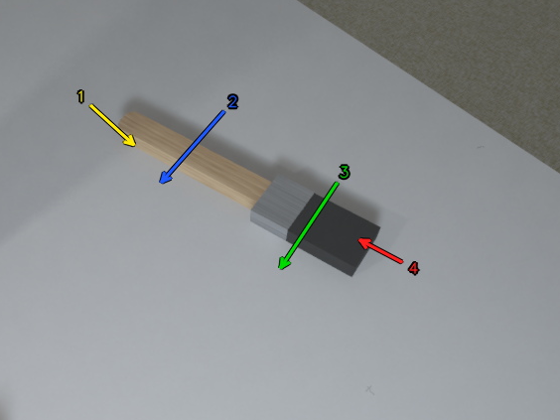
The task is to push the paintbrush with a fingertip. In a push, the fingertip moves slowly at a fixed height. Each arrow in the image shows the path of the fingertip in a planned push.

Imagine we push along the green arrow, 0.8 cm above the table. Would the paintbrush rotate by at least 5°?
Yes
